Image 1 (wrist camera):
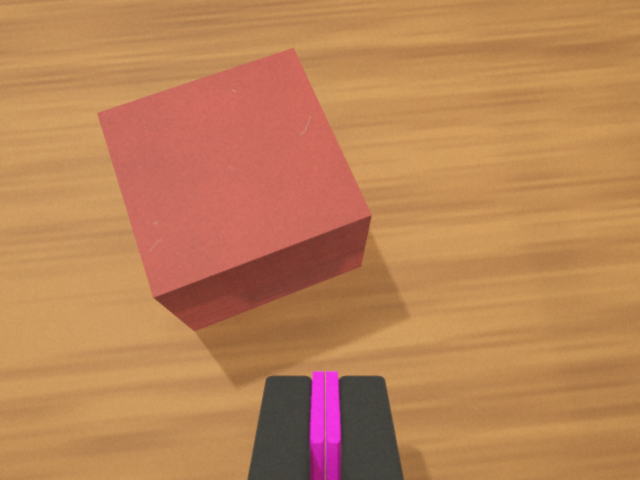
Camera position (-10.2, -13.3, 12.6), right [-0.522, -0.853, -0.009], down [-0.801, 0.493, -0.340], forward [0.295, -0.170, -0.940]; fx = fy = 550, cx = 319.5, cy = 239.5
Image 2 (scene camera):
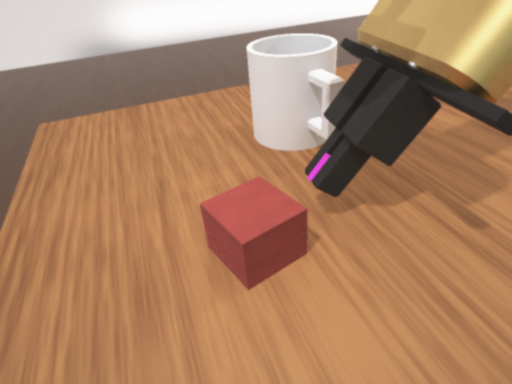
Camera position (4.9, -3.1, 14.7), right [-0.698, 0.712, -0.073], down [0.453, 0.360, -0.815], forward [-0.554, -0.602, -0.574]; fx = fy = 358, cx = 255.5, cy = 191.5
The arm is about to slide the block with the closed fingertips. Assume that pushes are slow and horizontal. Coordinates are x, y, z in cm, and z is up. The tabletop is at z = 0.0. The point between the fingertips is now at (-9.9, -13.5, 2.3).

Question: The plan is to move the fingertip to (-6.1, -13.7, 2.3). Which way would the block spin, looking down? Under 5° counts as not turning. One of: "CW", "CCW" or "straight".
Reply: CW

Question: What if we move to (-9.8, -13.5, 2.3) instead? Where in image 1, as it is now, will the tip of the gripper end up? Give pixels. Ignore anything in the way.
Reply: (323, 410)
